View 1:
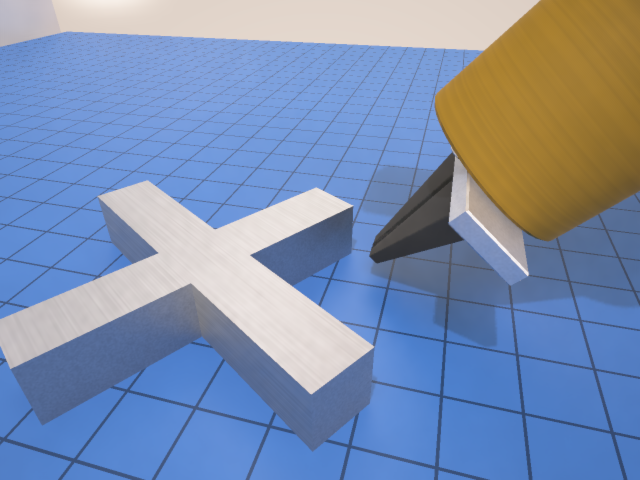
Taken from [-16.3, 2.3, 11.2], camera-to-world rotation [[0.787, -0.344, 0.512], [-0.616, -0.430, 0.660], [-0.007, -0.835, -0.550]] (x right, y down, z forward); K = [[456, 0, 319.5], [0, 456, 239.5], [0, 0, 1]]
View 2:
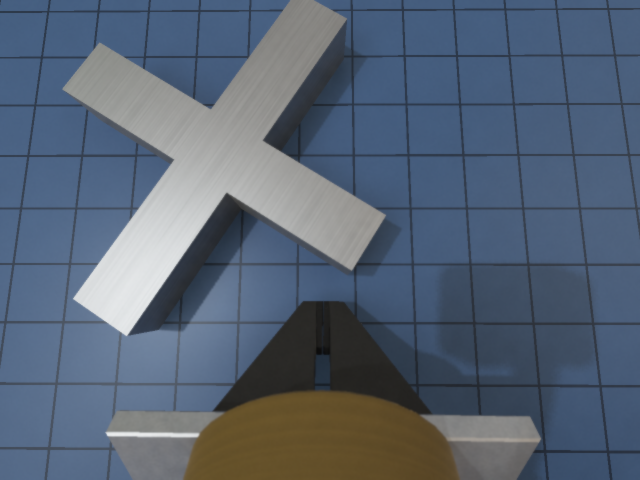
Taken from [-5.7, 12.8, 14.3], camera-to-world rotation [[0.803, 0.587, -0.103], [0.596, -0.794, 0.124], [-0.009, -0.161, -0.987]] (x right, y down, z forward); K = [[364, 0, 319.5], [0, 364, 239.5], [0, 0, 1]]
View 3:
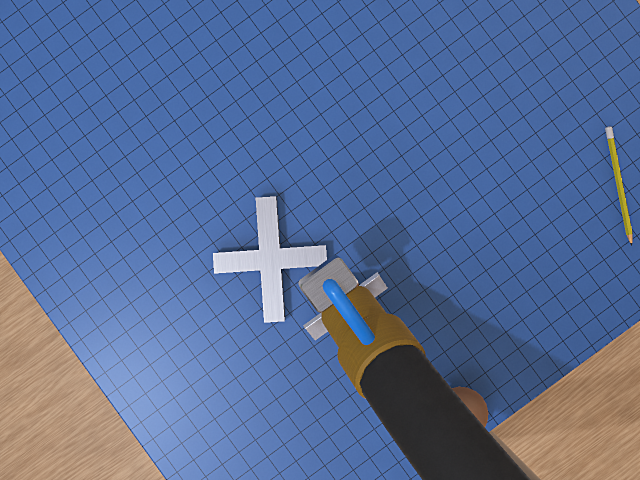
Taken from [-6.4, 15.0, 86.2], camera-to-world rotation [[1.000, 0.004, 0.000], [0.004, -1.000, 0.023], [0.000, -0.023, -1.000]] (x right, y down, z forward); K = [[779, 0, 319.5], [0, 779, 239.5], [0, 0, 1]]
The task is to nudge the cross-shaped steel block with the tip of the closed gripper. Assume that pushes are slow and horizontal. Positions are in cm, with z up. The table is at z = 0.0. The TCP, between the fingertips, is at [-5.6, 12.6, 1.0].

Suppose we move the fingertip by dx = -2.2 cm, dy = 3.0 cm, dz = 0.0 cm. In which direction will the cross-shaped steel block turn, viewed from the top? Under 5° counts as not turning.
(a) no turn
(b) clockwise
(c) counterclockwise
c
